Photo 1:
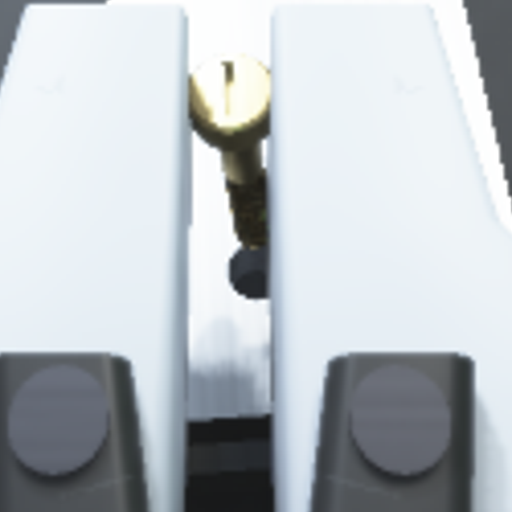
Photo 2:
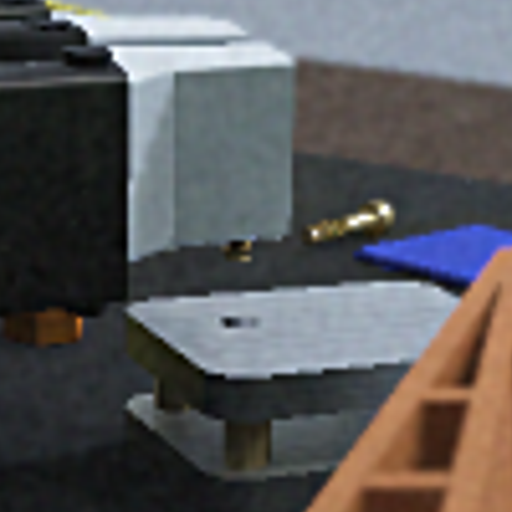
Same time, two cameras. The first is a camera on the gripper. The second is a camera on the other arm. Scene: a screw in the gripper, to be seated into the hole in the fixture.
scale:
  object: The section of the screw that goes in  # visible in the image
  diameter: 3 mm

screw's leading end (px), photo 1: (254,230)
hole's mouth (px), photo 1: (256,270)
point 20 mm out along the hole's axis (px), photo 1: (250,135)
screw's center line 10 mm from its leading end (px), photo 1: (242,160)
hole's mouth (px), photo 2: (238,322)
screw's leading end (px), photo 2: (236,259)
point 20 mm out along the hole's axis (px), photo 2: (241,148)
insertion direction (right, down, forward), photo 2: [-0.07, 0.96, 0.27]
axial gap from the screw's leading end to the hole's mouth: 7.4 mm
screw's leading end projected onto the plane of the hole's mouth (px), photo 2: (235,322)
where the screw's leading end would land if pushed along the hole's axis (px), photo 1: (256,275)
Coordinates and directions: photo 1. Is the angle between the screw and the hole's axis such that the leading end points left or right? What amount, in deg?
3° right
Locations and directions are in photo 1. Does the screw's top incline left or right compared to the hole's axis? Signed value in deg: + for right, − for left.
-3
